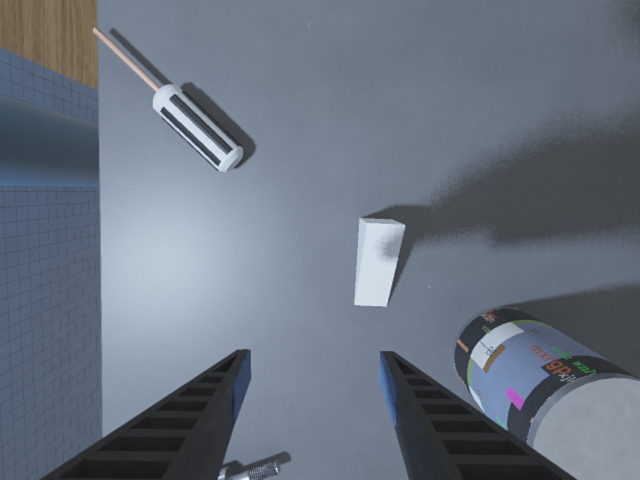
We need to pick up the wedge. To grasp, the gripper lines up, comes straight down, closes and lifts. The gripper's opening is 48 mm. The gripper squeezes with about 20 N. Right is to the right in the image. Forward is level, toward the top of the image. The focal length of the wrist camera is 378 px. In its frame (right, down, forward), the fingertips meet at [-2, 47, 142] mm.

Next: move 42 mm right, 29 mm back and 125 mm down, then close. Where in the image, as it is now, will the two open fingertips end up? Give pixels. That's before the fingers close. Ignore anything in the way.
[342, 322] and [409, 323]

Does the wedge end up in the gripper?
No
